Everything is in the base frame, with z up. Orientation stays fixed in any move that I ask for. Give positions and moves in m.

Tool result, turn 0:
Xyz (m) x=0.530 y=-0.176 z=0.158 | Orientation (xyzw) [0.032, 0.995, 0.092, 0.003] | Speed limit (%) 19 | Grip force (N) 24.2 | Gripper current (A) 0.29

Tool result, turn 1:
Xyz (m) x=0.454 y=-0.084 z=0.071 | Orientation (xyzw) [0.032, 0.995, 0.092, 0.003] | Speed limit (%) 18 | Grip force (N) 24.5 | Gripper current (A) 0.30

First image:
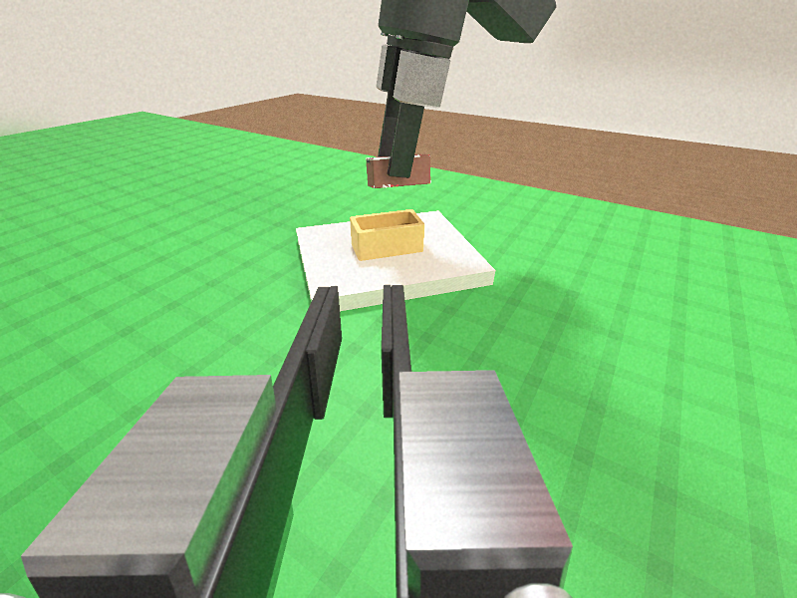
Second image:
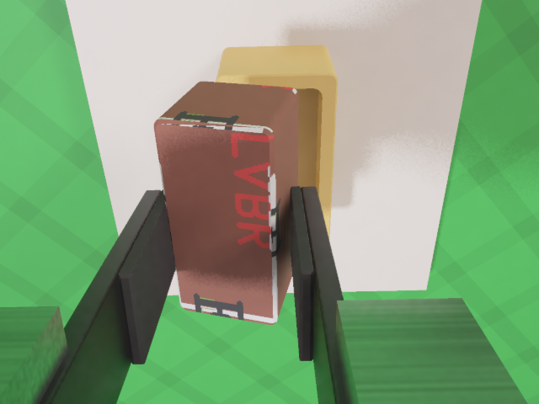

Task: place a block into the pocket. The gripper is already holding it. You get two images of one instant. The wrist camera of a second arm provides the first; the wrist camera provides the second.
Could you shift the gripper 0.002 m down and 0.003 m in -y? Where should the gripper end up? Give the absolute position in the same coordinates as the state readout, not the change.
x=0.454 y=-0.087 z=0.069
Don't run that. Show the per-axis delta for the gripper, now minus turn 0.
x=-0.076 y=0.092 z=-0.087
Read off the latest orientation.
[0.032, 0.995, 0.092, 0.003]
